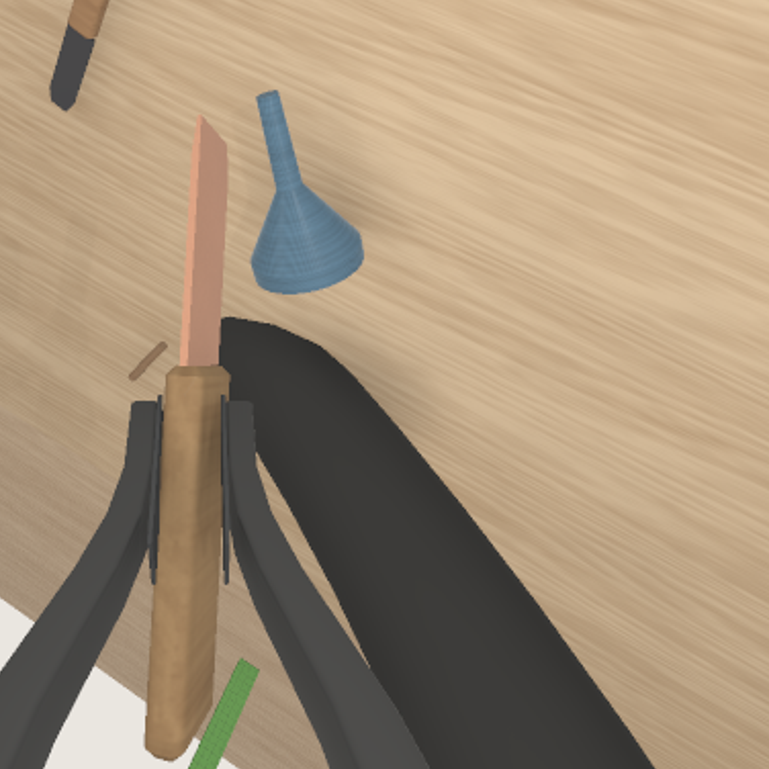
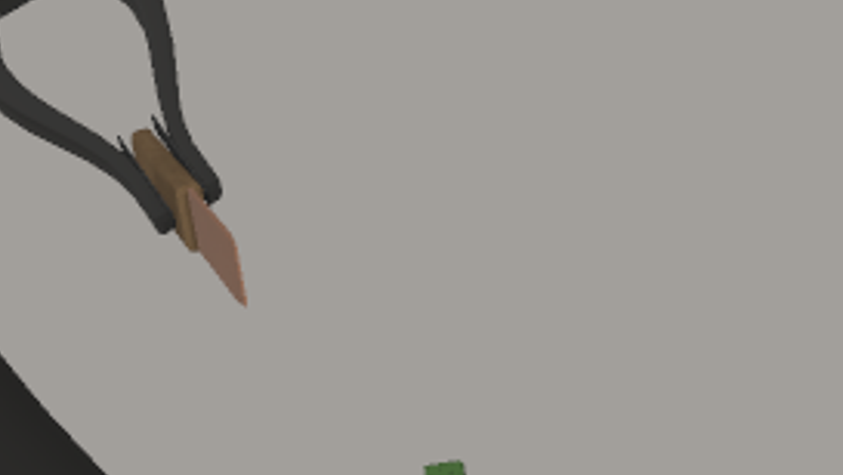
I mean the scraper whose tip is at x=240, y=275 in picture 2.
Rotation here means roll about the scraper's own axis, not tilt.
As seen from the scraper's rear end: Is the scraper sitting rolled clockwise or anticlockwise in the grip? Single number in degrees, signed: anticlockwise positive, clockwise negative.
18
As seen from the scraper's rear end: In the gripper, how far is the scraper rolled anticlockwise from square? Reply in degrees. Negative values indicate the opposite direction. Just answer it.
18
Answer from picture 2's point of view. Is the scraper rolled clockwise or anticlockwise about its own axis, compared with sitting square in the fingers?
clockwise
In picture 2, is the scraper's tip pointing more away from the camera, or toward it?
toward
